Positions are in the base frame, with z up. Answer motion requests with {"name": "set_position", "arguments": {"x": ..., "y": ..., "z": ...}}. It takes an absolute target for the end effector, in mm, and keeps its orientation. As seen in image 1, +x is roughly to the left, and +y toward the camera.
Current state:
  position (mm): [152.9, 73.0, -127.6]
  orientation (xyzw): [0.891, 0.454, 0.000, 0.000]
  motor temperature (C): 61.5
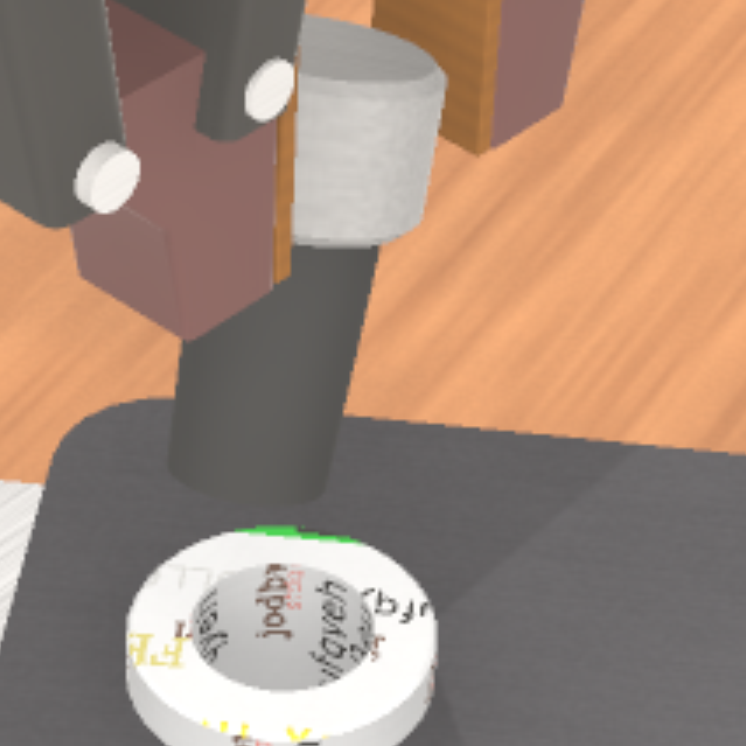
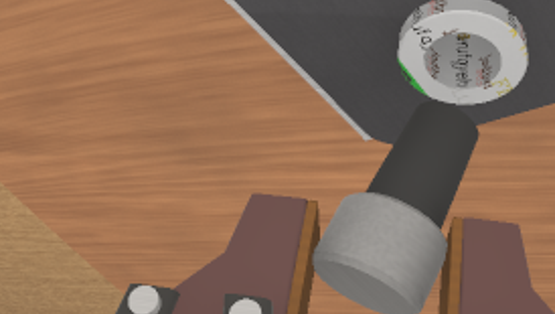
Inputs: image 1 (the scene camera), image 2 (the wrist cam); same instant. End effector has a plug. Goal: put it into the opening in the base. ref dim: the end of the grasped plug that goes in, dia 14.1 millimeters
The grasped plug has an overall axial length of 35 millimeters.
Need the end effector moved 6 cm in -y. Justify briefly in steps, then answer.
Now at [152.9, 73.0, -127.6]
Move by [0.0, -60.0, 0.0]
x: 152.9 + 0.0 = 152.9
y: 73.0 - 60.0 = 13.0
z: -127.6 + 0.0 = -127.6
Answer: {"name": "set_position", "arguments": {"x": 152.9, "y": 13.0, "z": -127.6}}
